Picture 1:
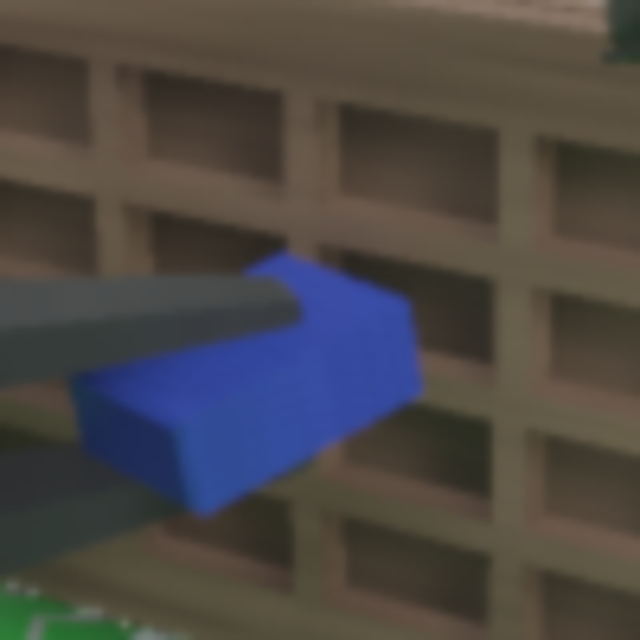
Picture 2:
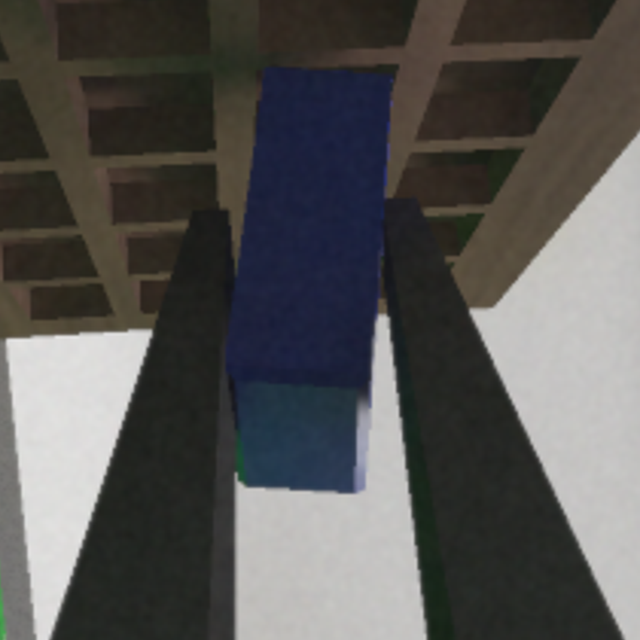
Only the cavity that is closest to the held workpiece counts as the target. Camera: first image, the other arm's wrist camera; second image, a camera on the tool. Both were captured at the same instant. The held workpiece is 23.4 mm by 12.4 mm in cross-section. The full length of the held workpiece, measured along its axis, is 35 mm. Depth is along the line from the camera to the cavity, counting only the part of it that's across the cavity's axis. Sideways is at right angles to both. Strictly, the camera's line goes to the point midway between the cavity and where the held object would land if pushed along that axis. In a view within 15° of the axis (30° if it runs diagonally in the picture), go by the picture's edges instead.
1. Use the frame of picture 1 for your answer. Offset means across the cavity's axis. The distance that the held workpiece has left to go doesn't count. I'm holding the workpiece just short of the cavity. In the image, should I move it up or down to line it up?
down
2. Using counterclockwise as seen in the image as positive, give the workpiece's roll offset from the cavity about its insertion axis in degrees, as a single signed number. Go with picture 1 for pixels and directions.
3.4
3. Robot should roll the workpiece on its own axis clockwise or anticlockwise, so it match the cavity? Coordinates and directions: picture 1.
clockwise
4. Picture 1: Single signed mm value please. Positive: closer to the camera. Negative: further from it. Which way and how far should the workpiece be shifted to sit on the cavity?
3
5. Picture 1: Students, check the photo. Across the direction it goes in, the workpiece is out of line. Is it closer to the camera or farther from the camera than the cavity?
Farther
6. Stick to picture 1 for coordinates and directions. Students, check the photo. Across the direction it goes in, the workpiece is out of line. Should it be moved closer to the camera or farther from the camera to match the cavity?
Closer
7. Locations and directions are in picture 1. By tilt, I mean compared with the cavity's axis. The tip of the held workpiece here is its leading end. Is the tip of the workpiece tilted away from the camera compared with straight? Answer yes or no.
no
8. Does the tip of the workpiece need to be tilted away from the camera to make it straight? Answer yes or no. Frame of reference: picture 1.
yes
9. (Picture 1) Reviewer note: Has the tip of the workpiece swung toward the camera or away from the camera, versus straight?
The tip has swung 21.1° toward the camera.
